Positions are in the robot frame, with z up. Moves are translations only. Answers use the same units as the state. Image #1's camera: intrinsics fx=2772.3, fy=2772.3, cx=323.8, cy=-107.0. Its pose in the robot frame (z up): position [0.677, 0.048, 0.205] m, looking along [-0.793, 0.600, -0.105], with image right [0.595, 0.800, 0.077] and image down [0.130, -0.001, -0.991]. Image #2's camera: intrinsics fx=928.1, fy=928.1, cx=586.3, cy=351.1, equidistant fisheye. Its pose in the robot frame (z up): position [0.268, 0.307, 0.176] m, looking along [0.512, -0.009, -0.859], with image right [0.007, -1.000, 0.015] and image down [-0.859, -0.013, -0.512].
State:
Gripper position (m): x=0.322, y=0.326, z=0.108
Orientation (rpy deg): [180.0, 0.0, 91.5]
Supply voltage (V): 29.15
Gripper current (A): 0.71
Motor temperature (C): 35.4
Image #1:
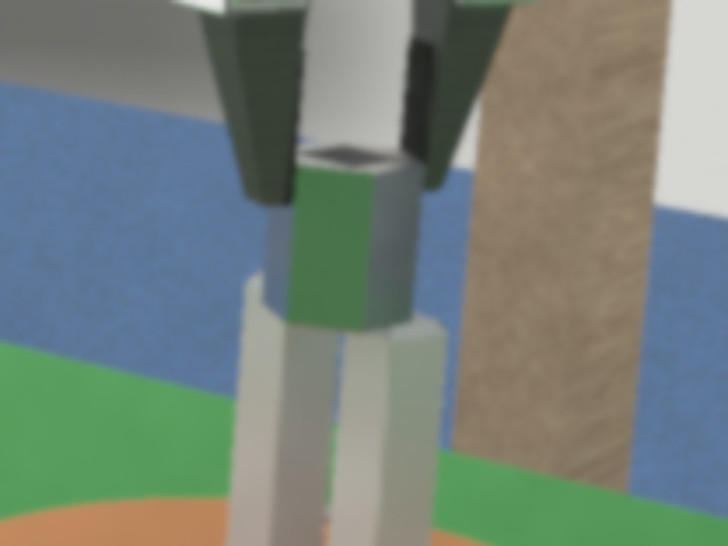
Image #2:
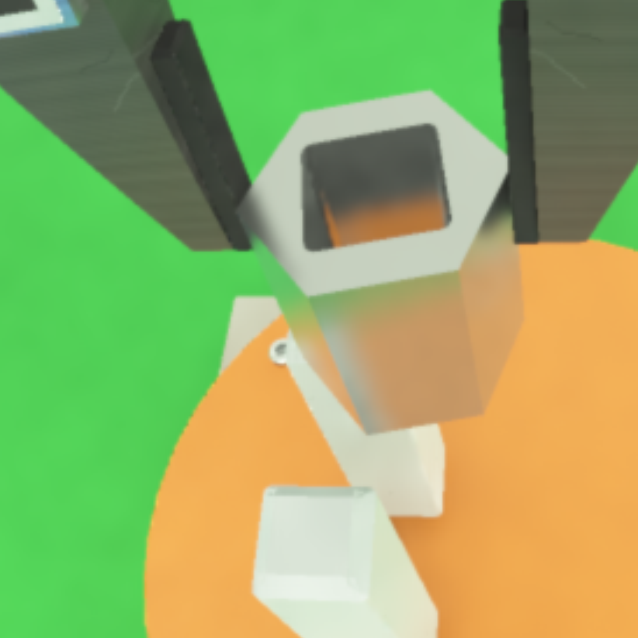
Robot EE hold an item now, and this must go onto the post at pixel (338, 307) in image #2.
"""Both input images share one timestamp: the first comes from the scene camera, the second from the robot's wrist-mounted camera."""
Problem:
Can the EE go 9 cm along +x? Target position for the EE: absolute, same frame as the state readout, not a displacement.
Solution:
x=0.412, y=0.326, z=0.108
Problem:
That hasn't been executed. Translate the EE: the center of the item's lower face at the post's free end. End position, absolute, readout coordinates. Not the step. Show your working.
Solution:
Now at x=0.322, y=0.326, z=0.108
Move by x=0.004, y=0.010, z=0.000
x: 0.322 + 0.004 = 0.326
y: 0.326 + 0.010 = 0.336
z: 0.108 + 0.000 = 0.108
Answer: x=0.326, y=0.336, z=0.108
